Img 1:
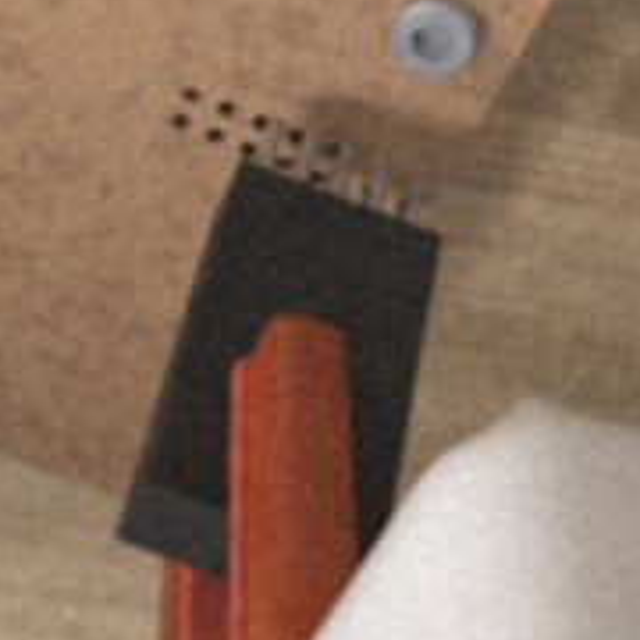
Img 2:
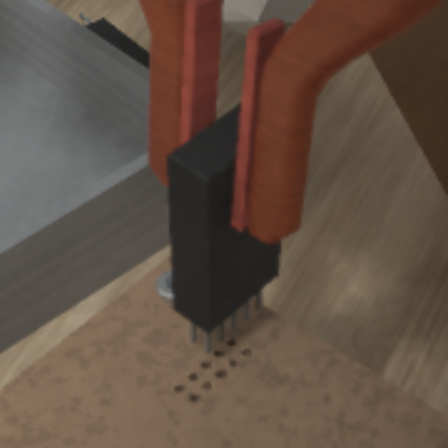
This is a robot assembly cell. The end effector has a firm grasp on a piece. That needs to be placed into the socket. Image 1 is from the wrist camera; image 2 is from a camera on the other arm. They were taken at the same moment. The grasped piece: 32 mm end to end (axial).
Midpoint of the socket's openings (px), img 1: (255, 137)
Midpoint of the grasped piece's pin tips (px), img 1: (341, 161)
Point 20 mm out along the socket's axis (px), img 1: (195, 337)
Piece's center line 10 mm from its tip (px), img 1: (315, 268)
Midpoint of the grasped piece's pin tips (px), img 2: (226, 323)
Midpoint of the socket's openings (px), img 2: (213, 369)
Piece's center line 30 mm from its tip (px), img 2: (229, 149)
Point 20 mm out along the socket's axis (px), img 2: (201, 258)
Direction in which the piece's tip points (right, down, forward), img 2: [-0.07, 0.57, 0.82]
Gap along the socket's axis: 0.0023 m
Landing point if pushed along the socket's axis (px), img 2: (227, 334)
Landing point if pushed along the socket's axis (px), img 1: (346, 141)

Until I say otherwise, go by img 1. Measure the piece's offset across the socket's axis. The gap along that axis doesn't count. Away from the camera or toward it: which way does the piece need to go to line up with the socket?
away

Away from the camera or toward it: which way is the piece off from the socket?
toward

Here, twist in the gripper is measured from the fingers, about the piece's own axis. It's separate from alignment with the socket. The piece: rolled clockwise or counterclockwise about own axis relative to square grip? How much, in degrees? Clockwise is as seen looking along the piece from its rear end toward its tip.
0°

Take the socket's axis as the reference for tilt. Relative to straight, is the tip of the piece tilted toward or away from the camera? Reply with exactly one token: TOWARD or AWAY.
TOWARD

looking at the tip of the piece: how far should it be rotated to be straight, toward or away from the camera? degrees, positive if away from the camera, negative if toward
+5°

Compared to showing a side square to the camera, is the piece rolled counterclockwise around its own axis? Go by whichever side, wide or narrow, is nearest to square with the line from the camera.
No

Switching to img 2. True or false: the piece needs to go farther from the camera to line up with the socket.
False
